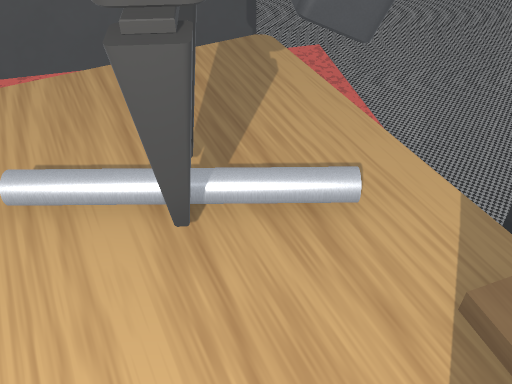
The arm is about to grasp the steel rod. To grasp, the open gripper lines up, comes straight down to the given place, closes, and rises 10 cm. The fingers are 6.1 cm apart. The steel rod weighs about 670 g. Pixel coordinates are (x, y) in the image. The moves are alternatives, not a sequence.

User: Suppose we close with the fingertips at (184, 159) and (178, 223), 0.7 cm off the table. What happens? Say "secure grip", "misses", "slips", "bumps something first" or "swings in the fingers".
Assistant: secure grip

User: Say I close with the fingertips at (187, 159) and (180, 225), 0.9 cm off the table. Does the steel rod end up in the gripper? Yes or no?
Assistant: Yes

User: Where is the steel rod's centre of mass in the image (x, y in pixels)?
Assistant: (183, 186)

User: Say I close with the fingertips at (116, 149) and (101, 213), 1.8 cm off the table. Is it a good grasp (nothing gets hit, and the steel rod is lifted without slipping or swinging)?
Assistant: No

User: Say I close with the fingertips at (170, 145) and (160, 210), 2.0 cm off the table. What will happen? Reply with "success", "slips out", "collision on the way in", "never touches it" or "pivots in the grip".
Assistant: slips out

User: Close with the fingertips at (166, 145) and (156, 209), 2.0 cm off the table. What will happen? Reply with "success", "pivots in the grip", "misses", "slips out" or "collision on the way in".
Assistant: slips out

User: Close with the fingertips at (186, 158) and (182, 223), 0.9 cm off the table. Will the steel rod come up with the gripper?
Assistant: Yes
